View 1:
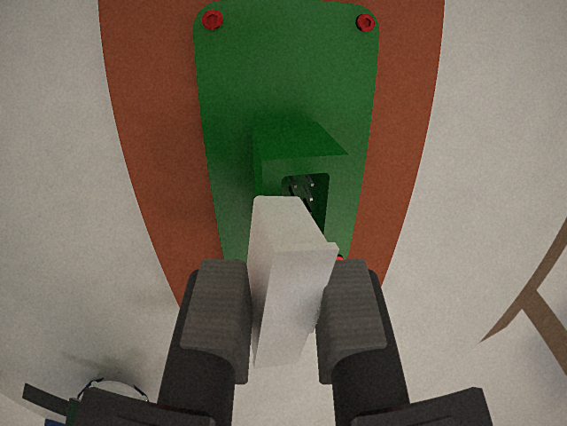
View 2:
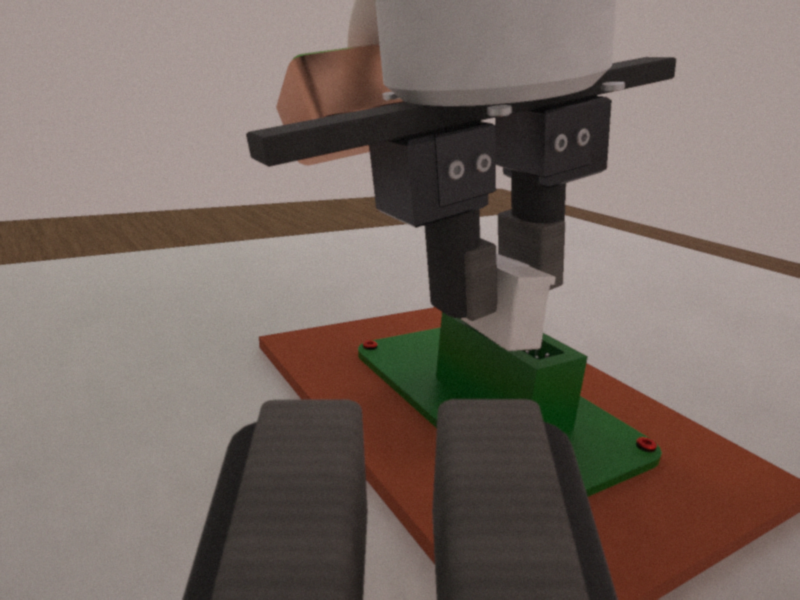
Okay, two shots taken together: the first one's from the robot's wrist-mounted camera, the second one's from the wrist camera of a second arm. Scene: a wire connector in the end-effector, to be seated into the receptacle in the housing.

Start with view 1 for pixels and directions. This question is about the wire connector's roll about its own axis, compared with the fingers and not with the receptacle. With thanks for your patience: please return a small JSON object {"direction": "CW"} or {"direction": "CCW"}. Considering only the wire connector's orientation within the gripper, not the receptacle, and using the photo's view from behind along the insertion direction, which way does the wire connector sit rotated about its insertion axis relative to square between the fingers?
{"direction": "CW"}
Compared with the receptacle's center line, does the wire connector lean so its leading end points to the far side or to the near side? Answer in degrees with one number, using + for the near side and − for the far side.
-3.0
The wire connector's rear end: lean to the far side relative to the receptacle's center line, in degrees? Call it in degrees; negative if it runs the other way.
-3.0
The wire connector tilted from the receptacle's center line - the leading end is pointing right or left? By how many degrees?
4.2° left
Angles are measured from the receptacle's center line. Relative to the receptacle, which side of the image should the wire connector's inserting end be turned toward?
Right
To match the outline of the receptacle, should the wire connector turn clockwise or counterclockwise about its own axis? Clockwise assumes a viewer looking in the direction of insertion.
counterclockwise
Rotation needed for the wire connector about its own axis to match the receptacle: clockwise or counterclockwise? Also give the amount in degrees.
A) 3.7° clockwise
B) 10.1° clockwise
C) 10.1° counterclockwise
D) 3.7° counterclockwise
C
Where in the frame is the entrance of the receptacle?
(303, 236)
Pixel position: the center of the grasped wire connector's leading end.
(267, 259)
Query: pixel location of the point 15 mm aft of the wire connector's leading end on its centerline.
(282, 303)
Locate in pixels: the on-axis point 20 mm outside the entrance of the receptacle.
(325, 295)
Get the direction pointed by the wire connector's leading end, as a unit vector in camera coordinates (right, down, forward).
[-0.25, -0.51, 0.82]
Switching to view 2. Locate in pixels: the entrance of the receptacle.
(509, 332)
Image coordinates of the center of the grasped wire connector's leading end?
(491, 328)
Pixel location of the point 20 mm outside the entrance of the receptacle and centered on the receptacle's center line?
(518, 271)
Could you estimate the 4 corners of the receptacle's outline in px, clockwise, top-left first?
(459, 314), (486, 309), (566, 352), (537, 360)
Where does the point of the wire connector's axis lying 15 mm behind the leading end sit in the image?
(497, 279)
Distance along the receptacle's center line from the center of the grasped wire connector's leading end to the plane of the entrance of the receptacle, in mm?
4.1 mm
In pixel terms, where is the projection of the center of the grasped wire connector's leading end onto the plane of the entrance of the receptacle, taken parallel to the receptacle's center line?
(489, 340)
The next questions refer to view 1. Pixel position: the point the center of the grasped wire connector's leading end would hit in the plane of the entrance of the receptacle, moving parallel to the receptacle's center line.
(265, 248)
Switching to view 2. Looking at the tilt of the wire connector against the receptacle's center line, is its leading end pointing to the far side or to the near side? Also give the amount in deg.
5.1° to the near side
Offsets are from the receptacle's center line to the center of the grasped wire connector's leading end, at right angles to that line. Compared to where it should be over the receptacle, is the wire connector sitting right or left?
left
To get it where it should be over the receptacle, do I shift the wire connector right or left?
right
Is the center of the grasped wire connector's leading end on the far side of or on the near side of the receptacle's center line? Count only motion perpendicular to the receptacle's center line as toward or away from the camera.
near side
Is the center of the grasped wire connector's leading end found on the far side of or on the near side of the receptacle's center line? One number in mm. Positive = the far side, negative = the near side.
-8.9
